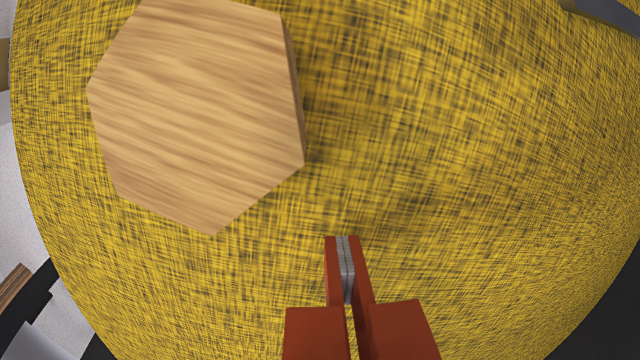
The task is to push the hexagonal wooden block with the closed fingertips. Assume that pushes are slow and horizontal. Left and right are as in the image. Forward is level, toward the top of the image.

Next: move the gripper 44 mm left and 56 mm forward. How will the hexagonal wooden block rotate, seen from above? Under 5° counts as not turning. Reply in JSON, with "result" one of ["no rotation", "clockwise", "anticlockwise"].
{"result": "no rotation"}

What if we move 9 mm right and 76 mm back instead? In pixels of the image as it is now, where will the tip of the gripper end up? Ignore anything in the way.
[348, 345]

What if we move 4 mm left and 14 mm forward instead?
[329, 221]
